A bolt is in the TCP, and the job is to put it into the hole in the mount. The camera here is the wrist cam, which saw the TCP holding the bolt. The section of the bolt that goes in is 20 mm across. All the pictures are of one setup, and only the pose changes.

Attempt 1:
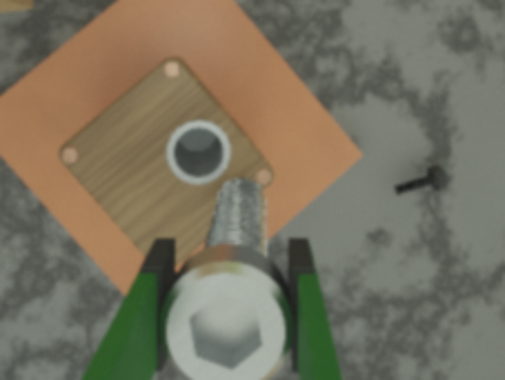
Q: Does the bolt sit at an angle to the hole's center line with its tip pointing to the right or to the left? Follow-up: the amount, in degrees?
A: 7° right
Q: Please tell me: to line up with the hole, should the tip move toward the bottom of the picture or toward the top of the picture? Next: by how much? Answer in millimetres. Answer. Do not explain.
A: 19.0 mm up

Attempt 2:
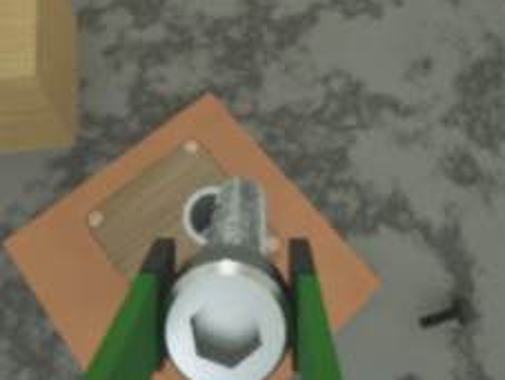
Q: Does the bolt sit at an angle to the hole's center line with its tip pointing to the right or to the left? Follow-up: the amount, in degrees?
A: 3° right
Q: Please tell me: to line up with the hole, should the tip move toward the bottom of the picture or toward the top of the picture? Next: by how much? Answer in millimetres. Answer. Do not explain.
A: 0.7 mm up

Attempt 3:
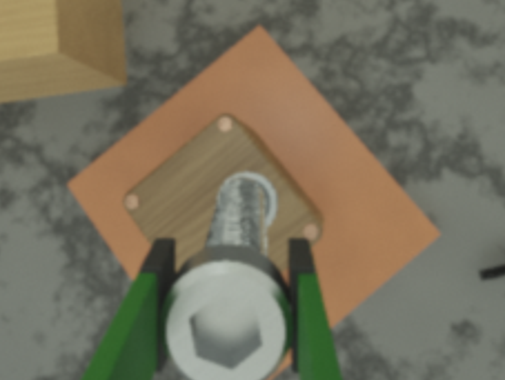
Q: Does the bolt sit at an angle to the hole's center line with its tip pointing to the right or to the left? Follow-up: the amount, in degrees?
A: 6° left
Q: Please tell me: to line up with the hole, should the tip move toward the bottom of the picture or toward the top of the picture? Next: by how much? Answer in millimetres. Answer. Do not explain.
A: 1.9 mm down

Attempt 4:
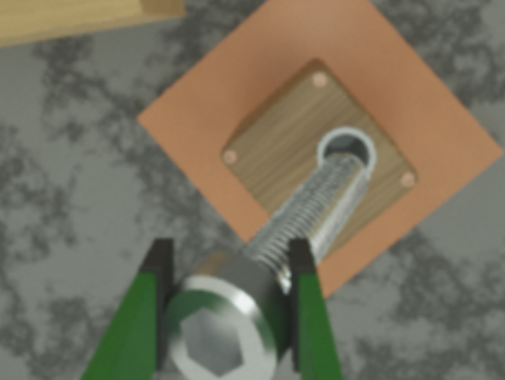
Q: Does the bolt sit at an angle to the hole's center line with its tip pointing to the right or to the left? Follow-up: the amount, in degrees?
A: 20° right

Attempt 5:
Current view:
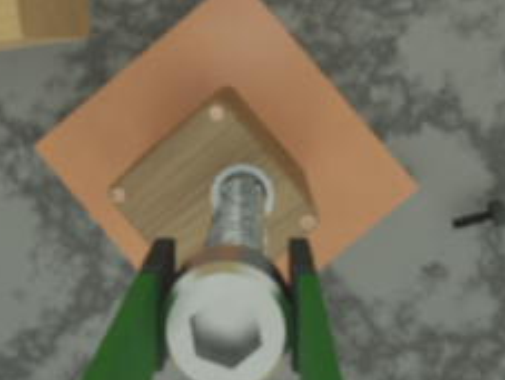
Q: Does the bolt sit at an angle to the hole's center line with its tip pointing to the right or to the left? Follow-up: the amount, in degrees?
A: 0°
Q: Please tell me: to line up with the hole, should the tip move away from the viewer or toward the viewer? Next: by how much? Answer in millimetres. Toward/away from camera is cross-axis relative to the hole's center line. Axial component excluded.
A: 0.0 mm

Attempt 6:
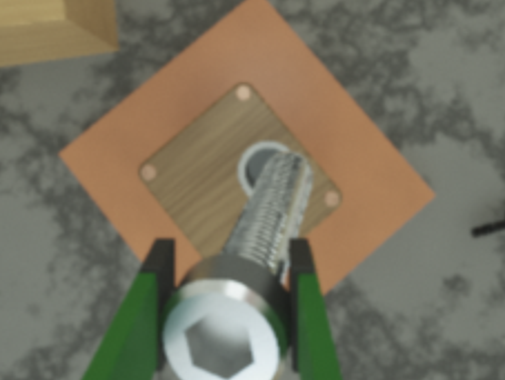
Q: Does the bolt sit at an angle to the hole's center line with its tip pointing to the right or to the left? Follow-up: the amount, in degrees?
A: 11° right
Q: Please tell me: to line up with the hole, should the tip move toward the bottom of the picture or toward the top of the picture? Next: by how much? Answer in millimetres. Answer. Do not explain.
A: 0.4 mm down

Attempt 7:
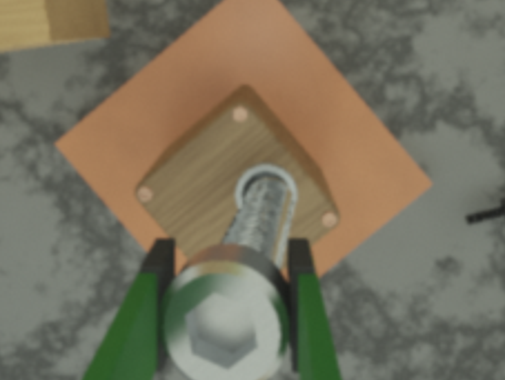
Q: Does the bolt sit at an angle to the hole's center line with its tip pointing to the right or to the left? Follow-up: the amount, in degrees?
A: 7° right
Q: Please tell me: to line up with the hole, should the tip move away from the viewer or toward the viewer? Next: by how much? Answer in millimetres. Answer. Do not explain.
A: 1.3 mm away

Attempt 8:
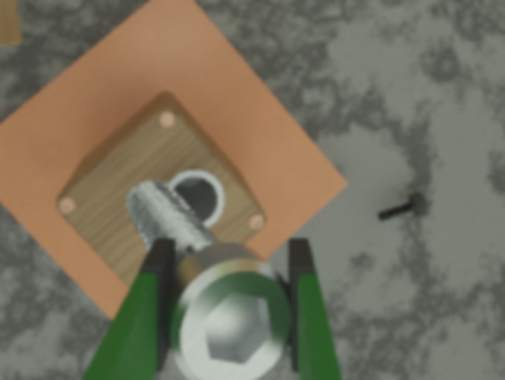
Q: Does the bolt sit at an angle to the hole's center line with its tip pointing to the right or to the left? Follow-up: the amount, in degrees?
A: 12° left
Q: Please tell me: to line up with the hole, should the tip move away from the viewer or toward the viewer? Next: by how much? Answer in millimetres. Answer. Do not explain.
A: 4.9 mm away
